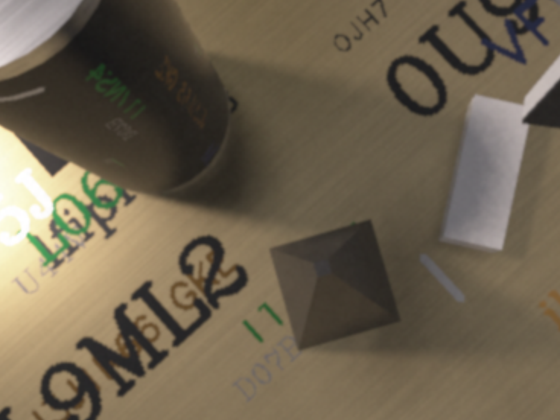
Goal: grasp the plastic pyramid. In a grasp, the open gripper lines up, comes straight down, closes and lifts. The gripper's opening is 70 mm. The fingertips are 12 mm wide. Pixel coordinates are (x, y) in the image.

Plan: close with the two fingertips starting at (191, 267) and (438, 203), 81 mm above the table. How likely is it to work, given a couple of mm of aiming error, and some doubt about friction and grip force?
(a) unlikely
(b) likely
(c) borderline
c
